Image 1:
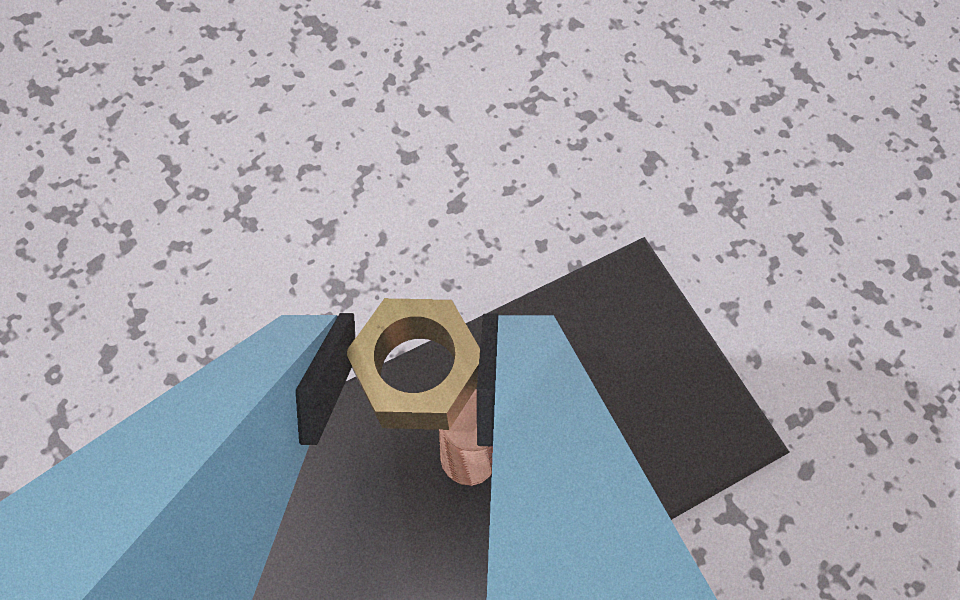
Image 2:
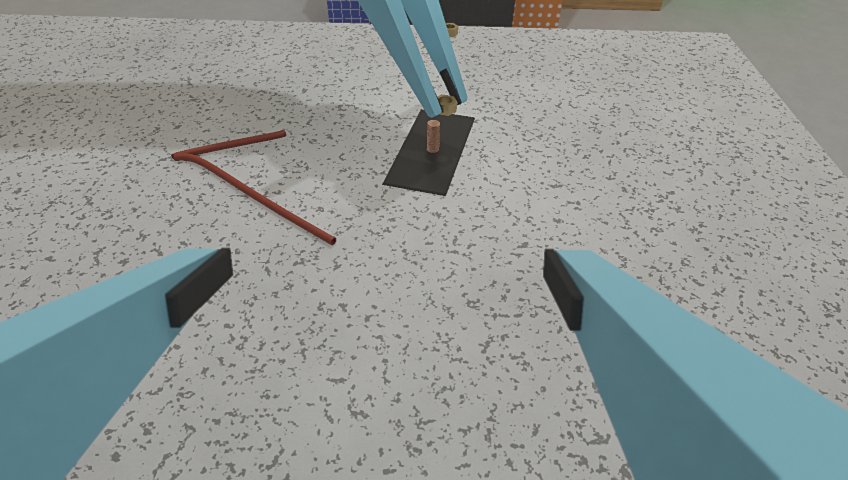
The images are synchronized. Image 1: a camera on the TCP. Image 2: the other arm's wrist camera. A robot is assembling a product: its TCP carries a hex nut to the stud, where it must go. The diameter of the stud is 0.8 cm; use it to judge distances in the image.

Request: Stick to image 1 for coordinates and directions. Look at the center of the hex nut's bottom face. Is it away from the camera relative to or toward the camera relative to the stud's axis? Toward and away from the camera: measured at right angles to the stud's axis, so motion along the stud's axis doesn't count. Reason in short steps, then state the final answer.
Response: Image 1: leading end at (419, 374), stud at (472, 418)
Image 2: leading end at (444, 110), stud at (433, 123)
Let g be the gap along the axis, d the offset away from image 1's camera, and s the offset to the right in image 1
s ≈ -6.2 mm
In image 1 it looks 4.4 mm out along the axis: 0.28 g + 0.96 d + 0.1 s = 4.4
In image 2 it looks 7.8 mm out along the axis: 0.85 g - 0.35 d - 0.4 s = 7.8
Solving: g = 7.5 mm, d = 3.0 mm
Final answer: Away
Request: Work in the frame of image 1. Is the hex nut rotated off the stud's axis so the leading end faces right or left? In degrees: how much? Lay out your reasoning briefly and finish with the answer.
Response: Leading end at (419, 374)
10 mm back along its center line: (412, 343)
If it were straight, that would be at (416, 343)
The difference has a component of 4.6 px left
At about 9.71 px/mm, that's 4.6 / 9.71 = 0.5 mm
Its upper end leans asin(0.5 / 10) = 3° that way, so its leading end points right
Final answer: Right, 3°
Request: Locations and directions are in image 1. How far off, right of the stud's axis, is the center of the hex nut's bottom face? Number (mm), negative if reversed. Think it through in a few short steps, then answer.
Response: Leading end at (419, 374), stud at (472, 418)
Gap along the axis ≈ 7.5 mm
Pushed straight on, it lands at (420, 394)
Its miss has a component of 51.5 px left
Scale that way ≈ 8.31 px/mm
Offset = 51.5 / 8.31 = 6.2 mm
Final answer: -6.2
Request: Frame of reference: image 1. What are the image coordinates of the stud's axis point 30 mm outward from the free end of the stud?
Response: (481, 325)
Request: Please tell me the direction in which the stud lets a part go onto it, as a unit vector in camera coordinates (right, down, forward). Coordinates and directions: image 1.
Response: [-0.04, 0.40, 0.92]
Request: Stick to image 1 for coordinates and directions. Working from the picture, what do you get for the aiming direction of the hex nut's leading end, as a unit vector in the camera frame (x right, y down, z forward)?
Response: [0.01, 0.40, 0.92]
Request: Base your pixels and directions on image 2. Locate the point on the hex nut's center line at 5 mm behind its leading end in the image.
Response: (445, 102)
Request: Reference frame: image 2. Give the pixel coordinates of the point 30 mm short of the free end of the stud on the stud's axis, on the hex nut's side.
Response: (435, 77)
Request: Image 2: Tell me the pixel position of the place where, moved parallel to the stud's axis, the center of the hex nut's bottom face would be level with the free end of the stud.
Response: (444, 120)
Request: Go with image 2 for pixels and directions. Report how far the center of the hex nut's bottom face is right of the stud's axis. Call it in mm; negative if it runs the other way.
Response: 6.3
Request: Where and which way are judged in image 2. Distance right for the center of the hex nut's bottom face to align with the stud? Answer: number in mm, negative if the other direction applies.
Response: -6.3
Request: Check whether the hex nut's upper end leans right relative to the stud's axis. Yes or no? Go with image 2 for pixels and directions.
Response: Yes
